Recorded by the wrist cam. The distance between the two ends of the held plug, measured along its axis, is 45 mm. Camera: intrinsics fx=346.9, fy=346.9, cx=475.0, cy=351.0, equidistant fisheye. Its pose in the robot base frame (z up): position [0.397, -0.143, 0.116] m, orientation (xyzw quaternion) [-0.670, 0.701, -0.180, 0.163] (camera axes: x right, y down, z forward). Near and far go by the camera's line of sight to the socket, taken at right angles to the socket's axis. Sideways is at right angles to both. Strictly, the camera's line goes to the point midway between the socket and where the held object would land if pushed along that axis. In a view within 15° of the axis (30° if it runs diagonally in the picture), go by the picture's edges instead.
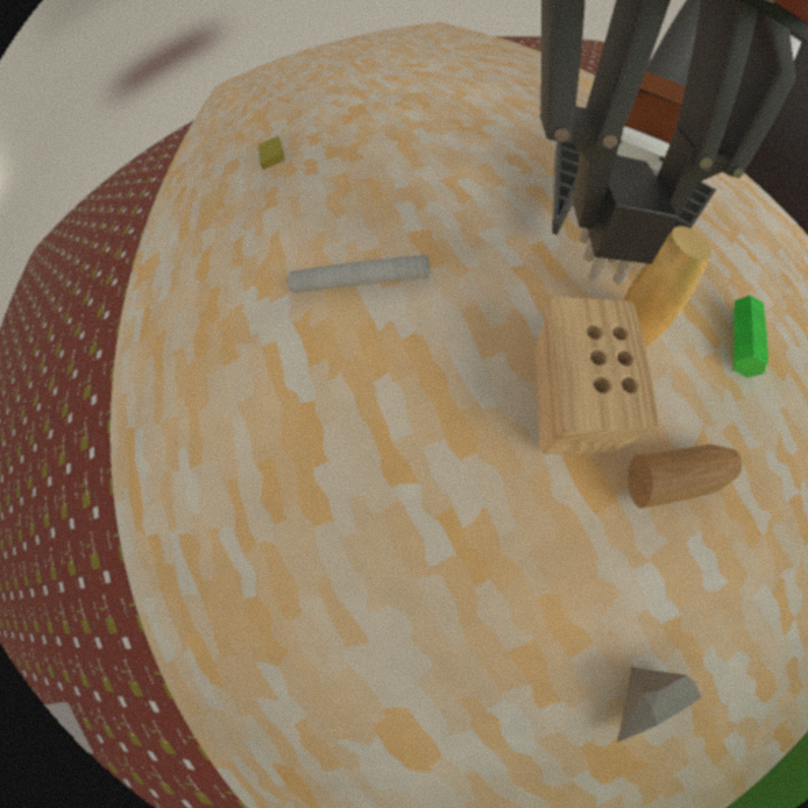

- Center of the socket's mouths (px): (612, 357)
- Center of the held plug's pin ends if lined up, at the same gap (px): (619, 347)
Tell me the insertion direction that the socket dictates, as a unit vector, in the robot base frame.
[0.00, 0.00, -1.00]
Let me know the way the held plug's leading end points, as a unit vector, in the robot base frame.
[0.00, 0.02, -1.00]
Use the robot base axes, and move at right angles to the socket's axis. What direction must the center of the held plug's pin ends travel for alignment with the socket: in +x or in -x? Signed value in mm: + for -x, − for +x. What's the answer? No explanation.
46.1
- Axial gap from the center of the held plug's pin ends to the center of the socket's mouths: 7.9 mm
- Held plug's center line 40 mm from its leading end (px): (629, 190)
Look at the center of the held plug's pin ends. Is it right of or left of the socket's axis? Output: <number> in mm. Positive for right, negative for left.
-24.8
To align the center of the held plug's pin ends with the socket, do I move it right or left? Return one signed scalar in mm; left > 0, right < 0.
-24.8
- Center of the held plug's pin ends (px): (600, 259)
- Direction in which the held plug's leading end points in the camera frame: [-0.03, 0.47, 0.88]
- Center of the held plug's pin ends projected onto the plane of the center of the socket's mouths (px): (595, 270)
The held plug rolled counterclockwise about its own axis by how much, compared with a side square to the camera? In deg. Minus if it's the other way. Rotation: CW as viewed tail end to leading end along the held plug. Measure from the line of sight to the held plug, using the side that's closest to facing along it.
28
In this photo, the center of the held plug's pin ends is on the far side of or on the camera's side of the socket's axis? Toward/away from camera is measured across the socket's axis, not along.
Far side
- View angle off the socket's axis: 35°
